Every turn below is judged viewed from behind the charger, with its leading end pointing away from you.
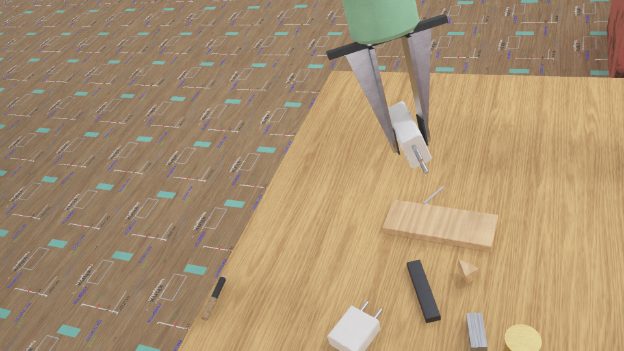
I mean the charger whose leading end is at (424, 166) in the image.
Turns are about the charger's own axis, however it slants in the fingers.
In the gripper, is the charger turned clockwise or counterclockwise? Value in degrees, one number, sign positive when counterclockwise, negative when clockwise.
-13
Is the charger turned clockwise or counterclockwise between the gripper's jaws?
clockwise
